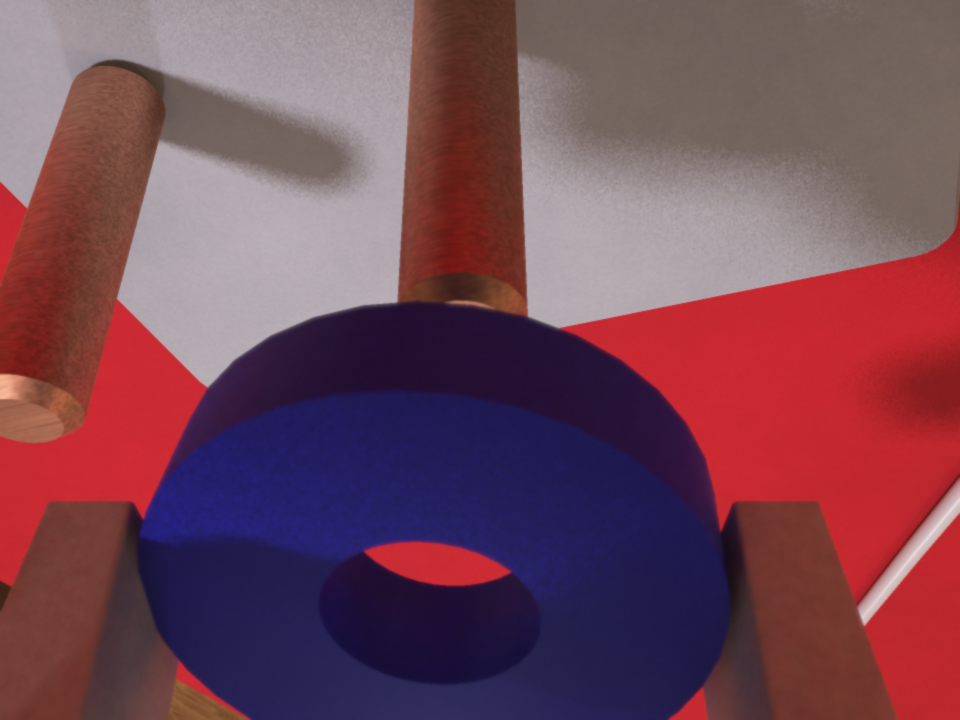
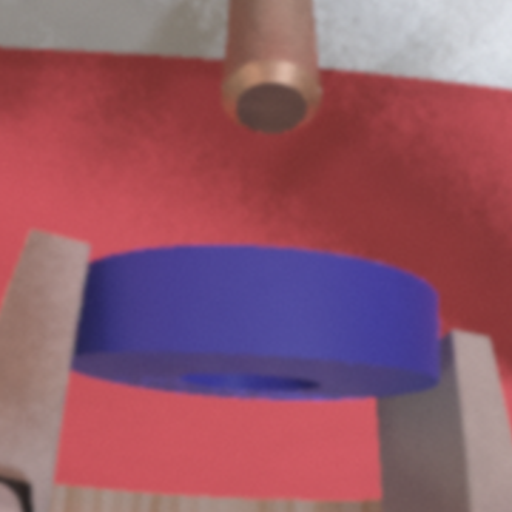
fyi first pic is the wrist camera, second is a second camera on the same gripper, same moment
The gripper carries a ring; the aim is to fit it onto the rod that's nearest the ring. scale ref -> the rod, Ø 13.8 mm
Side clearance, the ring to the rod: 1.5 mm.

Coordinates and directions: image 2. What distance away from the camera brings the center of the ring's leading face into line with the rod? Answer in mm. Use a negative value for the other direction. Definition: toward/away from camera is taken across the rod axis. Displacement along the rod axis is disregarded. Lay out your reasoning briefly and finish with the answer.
Image 2: leading end at [254, 300], rod at [271, 108]
Image 1: leading end at [443, 519], rod at [462, 330]
Let g be the gap along the axis, d the offset away from image 2's camera, and s the offset to the right in image 2
s ≈ -2.0 mm
In image 2 it looks 22.9 mm out along the axis: 0.69 g + 0.73 d + 0.01 s = 22.9
In image 1 it looks 15.6 mm out along the axis: 0.8 g - 0.55 d + 0.26 s = 15.6
Solving: g = 25.3 mm, d = 7.5 mm
Final answer: -7.5
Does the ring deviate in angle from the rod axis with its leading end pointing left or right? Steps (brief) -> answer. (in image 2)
Leading end at [254, 300]
10 mm back along its center line: [250, 382]
If it were straight, that would be at [253, 375]
The difference has a component of 3.5 px left
At about 8.67 px/mm, that's 3.5 / 8.67 = 0.4 mm
Its back end leans asin(0.4 / 10) = 2° that way, so its leading end points right
Final answer: right
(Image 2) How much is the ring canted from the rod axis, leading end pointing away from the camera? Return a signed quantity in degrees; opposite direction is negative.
-17
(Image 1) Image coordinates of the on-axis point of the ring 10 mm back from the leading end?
[429, 617]
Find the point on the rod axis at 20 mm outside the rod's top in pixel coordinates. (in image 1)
[460, 503]
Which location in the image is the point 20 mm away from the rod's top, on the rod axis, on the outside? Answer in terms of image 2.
[271, 227]
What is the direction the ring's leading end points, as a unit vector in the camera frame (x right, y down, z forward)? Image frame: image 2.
[0.04, -0.93, 0.37]
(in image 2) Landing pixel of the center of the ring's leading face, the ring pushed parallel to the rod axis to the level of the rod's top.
[256, 146]
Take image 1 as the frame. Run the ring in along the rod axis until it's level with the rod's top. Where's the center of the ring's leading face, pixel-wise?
[448, 282]
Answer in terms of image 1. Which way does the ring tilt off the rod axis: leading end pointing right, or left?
right
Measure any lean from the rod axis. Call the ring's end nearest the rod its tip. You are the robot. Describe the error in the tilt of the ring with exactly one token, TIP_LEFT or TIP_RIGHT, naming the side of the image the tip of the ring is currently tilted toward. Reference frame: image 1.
TIP_RIGHT
